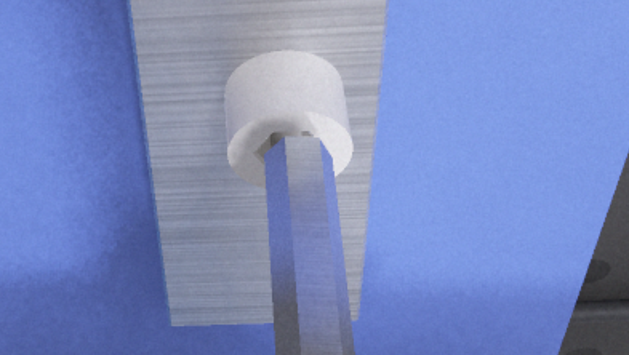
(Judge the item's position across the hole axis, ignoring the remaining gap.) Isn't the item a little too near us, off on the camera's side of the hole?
Yes

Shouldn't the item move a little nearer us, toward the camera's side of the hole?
No

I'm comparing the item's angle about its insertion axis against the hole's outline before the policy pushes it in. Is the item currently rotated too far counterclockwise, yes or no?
No.

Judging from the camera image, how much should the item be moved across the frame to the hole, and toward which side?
1.0 mm toward the left

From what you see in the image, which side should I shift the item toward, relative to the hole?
The left
